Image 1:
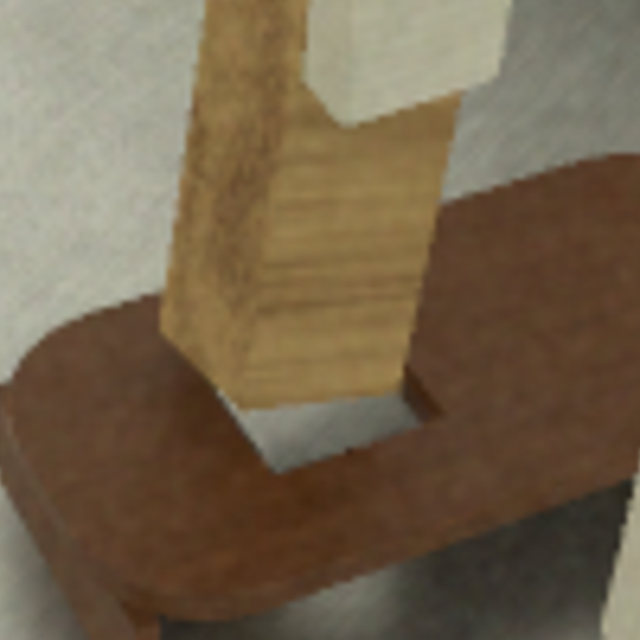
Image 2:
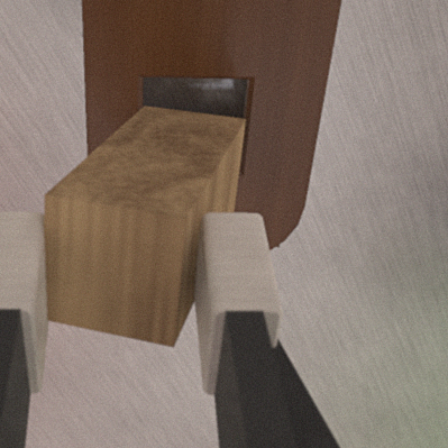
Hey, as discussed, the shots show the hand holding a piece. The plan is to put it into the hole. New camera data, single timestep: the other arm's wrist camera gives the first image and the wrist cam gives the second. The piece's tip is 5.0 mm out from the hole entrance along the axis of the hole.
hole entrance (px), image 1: (313, 381)
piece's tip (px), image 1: (276, 361)
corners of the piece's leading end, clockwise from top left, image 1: (158, 330), (308, 316), (398, 393), (240, 412)
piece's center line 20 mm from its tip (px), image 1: (304, 203)
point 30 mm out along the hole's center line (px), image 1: (337, 186)
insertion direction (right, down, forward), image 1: [0.00, 0.67, 0.75]
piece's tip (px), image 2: (189, 161)
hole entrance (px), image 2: (193, 127)
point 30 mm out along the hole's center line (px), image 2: (195, 210)
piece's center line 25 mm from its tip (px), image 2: (159, 203)
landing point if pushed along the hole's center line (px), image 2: (189, 149)
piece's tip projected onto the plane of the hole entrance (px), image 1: (273, 391)
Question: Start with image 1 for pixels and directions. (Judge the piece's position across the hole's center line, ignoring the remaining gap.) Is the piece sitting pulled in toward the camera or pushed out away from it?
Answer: Pulled in toward the camera, 2.4 mm.
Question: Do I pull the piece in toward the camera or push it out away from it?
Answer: Push it out away from the camera, 2.4 mm.
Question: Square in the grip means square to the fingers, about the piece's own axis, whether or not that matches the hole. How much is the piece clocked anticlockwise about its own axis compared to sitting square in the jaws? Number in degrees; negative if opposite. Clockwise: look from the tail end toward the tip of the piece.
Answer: -3
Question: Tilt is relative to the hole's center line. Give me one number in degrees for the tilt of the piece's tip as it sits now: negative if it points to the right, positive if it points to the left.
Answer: +4°
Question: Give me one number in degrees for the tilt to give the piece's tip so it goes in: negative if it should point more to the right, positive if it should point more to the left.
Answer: -4°
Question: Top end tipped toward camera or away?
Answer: away
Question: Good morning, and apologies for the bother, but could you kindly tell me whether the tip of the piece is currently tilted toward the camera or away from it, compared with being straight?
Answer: Toward
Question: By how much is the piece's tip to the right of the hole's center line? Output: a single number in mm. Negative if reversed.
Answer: -4.6
